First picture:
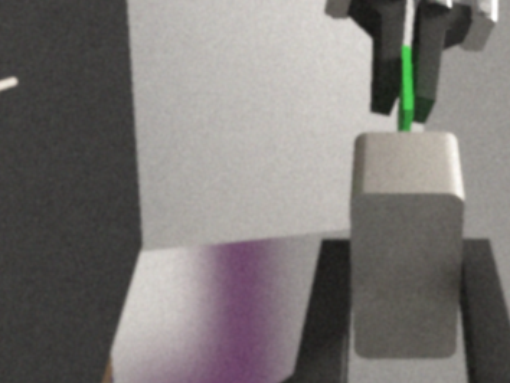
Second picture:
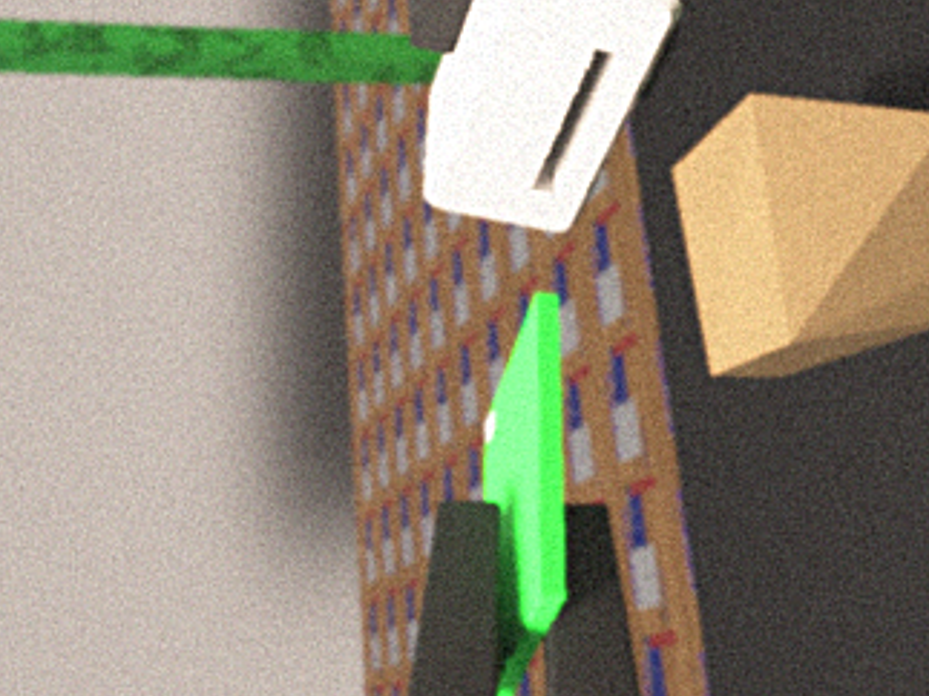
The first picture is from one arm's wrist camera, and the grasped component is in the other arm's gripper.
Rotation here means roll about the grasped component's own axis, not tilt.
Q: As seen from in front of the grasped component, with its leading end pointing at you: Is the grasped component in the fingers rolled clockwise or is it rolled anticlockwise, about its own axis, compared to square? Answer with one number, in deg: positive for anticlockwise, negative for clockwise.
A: 11.8
